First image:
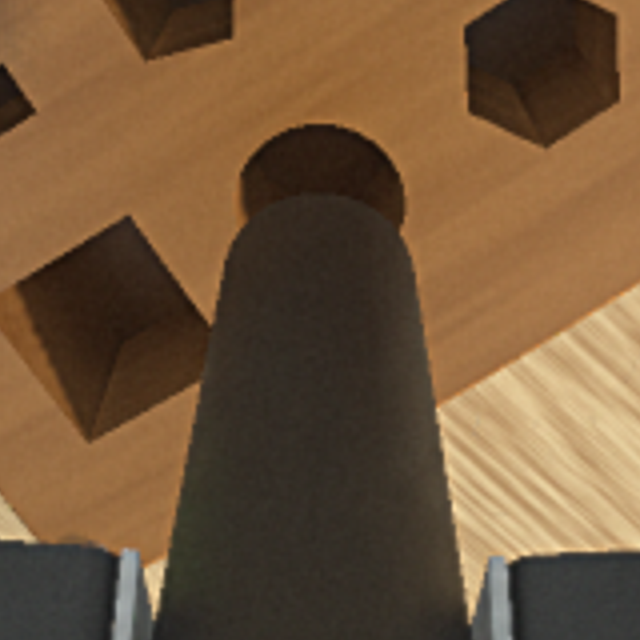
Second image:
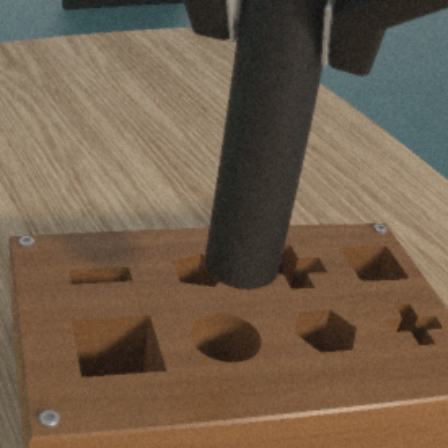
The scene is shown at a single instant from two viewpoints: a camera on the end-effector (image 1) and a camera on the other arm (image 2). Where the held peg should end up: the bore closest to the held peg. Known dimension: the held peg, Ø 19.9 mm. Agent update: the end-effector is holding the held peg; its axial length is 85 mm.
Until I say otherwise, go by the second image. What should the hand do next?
It's lined up and straight, so push it straight in.
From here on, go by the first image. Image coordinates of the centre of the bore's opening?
(319, 205)
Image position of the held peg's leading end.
(318, 279)
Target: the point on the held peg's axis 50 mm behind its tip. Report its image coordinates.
(314, 527)
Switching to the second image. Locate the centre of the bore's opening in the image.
(226, 337)
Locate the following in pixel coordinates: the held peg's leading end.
(240, 269)
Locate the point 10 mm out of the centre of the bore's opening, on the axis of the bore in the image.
(231, 310)
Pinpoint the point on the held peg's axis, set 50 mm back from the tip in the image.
(272, 95)
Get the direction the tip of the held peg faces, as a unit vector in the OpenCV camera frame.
[-0.03, 0.74, 0.67]
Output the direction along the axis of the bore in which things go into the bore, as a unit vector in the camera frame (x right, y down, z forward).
[-0.03, 0.74, 0.67]
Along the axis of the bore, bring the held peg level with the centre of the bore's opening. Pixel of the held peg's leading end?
(226, 337)
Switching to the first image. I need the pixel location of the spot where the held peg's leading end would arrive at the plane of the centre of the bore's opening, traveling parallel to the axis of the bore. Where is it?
(320, 205)
